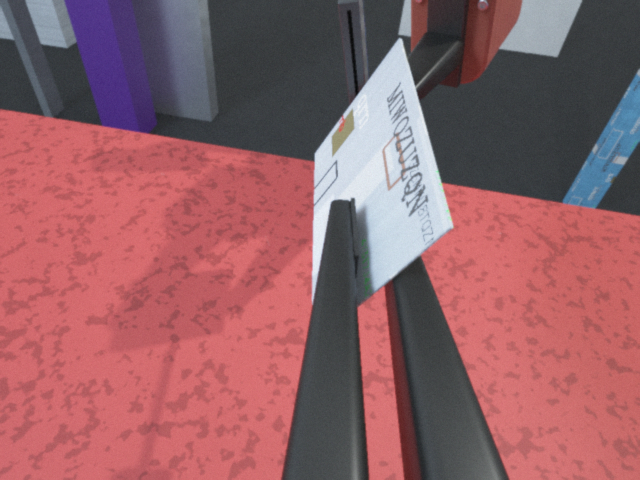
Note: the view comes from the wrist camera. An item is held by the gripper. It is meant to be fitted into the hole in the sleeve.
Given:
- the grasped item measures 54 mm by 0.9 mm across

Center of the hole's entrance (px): (356, 86)
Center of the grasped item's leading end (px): (353, 102)
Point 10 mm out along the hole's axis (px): (356, 103)
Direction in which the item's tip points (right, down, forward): [0.00, -0.74, 0.68]
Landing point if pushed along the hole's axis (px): (353, 97)
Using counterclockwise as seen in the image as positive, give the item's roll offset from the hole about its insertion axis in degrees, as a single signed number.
-40
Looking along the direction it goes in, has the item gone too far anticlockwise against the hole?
No
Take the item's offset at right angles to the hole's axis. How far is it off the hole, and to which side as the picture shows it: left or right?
0.8 mm to the left
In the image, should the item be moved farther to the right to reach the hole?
Yes
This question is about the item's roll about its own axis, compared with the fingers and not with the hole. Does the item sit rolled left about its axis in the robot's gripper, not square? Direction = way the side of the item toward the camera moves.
No
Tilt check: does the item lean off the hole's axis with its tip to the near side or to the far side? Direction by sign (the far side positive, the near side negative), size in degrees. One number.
+4
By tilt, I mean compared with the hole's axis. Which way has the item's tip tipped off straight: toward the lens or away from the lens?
Away from the lens, by 4°.
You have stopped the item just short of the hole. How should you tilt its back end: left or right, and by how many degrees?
Left, 3°
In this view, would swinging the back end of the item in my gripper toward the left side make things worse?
No
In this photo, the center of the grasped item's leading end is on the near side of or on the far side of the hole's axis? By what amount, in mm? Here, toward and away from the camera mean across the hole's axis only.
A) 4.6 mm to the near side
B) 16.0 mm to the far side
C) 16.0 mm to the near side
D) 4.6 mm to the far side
D
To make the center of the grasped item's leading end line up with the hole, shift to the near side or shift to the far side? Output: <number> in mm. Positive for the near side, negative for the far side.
+4.6
